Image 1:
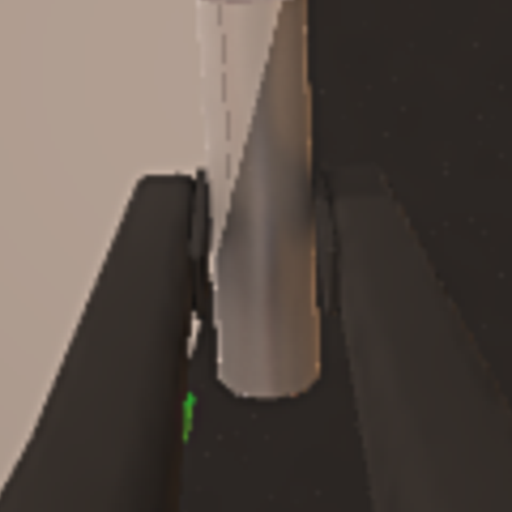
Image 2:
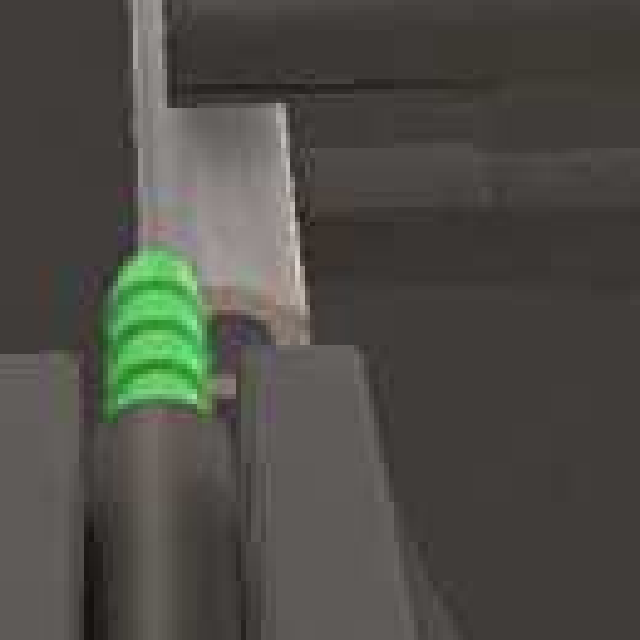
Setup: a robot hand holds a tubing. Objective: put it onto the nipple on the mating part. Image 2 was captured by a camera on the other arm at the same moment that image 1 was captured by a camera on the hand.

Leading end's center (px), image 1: x=269, y=375
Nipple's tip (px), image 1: x=173, y=395
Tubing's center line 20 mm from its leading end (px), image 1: x=260, y=197
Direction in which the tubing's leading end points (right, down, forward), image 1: [0.05, 0.96, 0.26]
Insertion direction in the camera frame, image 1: [-0.30, 0.92, 0.26]
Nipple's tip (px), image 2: x=155, y=287
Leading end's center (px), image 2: x=227, y=345
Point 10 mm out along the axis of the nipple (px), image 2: x=153, y=210
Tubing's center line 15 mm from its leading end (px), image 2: x=214, y=174
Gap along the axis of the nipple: 7.8 mm
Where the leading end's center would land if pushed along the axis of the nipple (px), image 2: x=233, y=411
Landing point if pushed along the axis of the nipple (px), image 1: x=247, y=437

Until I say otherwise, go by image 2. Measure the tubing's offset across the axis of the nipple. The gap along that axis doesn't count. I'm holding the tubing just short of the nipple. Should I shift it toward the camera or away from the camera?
I should shift it toward the camera.

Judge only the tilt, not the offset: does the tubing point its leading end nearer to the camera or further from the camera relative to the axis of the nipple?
Further

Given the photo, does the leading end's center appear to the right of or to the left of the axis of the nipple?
Right
